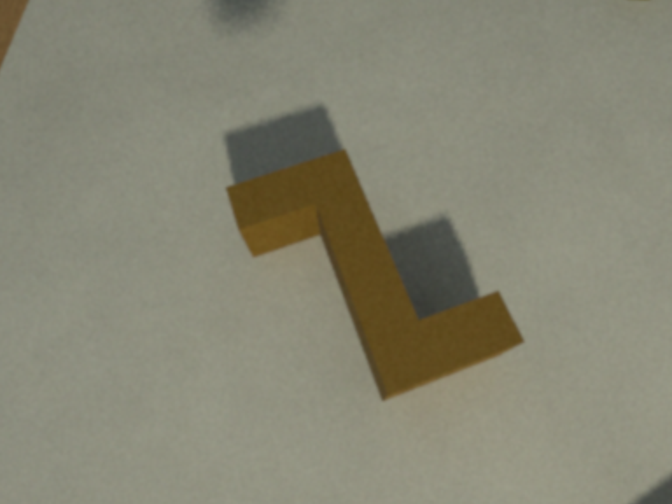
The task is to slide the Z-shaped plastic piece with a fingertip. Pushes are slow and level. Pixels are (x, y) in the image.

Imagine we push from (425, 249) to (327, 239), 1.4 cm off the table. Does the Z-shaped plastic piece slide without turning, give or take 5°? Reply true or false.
false
